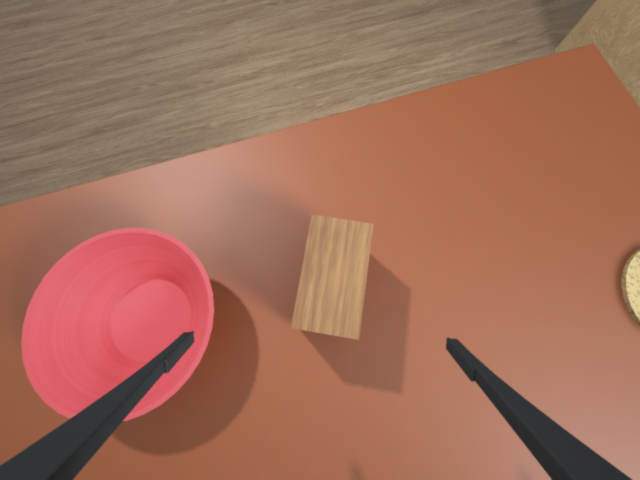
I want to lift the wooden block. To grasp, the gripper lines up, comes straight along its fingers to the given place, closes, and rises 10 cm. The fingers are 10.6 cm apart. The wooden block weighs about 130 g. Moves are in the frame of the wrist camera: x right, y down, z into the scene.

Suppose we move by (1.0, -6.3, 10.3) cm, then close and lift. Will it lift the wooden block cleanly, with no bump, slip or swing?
No

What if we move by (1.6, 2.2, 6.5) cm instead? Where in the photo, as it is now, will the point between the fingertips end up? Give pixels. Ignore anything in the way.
(345, 340)

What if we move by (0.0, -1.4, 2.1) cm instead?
(319, 296)
